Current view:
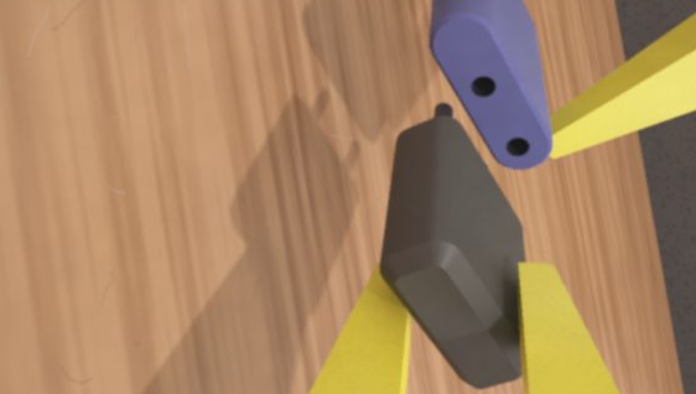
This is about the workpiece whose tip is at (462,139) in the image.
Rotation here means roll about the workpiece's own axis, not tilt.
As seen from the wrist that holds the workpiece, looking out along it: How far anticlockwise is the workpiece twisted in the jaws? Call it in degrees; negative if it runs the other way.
+26
